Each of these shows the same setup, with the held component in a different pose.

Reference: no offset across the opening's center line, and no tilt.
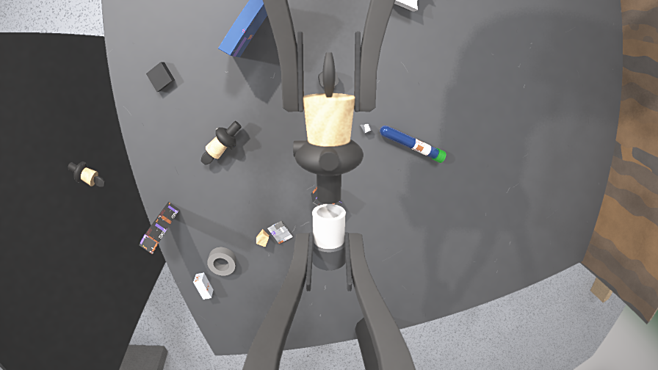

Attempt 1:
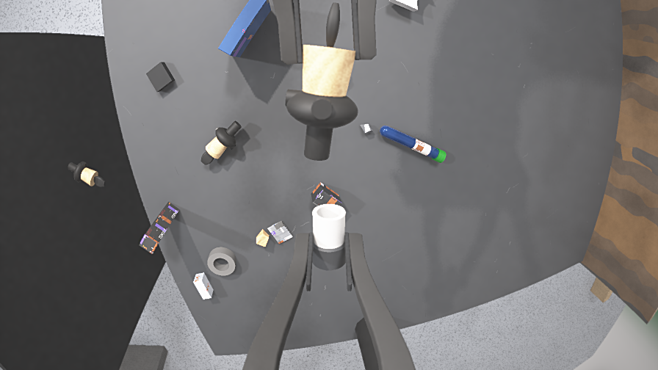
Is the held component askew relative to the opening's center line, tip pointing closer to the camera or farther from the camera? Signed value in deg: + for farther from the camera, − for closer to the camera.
1
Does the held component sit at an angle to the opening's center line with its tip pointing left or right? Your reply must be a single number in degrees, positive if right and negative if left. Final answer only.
-7
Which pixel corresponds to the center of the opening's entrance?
(328, 211)
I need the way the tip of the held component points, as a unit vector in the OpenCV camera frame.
[-0.13, 0.89, 0.43]

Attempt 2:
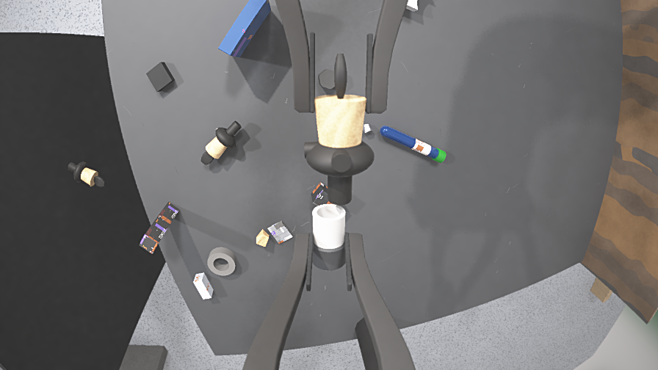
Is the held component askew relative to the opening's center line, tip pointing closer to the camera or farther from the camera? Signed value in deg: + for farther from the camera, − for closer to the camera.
0
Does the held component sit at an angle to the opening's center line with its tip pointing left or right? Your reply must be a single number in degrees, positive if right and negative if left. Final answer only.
0
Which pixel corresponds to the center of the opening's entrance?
(328, 211)
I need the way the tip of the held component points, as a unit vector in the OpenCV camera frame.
[0.01, 0.90, 0.43]

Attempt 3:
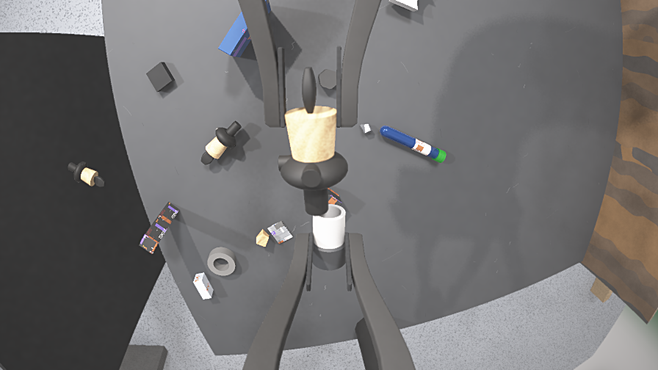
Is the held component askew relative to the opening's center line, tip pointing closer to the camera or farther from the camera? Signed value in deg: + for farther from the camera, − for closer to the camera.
3
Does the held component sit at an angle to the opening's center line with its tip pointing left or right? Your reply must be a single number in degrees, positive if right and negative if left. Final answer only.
2
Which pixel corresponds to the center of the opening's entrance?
(328, 211)
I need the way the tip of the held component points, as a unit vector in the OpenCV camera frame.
[0.04, 0.88, 0.47]

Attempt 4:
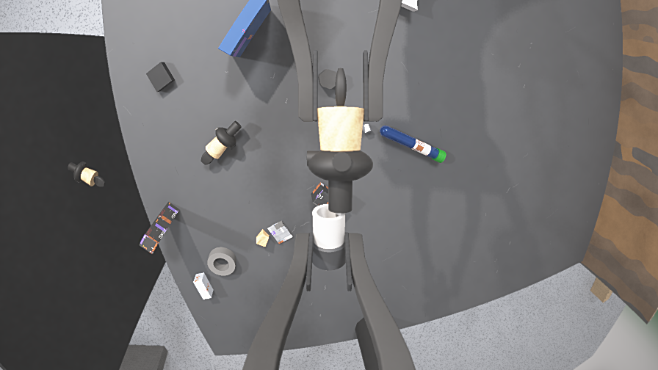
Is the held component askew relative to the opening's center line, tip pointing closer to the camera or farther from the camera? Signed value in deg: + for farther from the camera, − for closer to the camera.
-15
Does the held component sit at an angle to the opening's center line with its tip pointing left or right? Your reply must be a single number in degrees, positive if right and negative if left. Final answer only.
0
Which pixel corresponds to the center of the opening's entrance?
(328, 211)
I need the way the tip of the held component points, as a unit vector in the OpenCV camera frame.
[0.00, 0.98, 0.17]

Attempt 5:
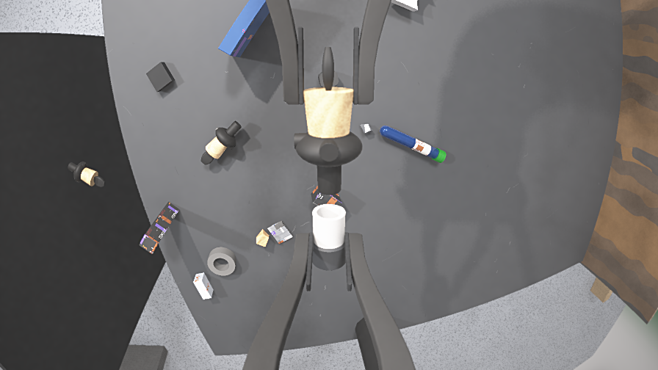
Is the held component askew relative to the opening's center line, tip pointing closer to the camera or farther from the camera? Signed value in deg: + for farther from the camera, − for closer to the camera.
0
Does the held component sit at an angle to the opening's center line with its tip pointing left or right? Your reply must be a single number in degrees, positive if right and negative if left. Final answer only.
1
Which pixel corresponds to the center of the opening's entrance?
(328, 211)
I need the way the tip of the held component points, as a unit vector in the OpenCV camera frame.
[0.01, 0.90, 0.43]

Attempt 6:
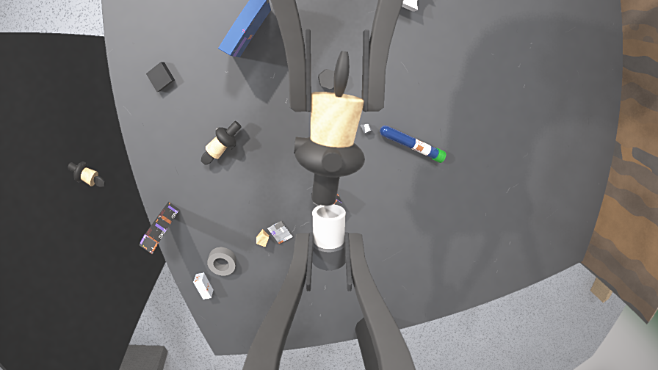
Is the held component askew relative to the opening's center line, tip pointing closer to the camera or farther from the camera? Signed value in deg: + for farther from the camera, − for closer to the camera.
0
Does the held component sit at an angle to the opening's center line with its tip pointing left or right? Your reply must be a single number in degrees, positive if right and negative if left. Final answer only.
-7
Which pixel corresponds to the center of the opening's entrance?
(328, 211)
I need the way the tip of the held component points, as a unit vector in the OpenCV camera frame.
[-0.13, 0.90, 0.42]

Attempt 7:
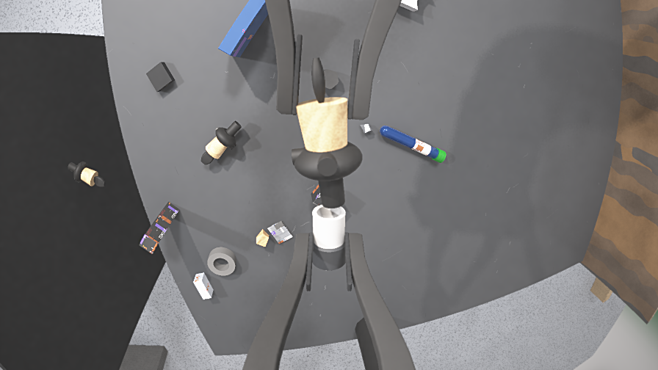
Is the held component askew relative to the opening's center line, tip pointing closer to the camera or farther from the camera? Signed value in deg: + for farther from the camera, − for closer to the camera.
0
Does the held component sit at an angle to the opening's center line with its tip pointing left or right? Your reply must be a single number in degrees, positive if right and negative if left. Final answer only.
6
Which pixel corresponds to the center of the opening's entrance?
(328, 211)
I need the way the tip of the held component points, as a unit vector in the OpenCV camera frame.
[0.11, 0.90, 0.43]
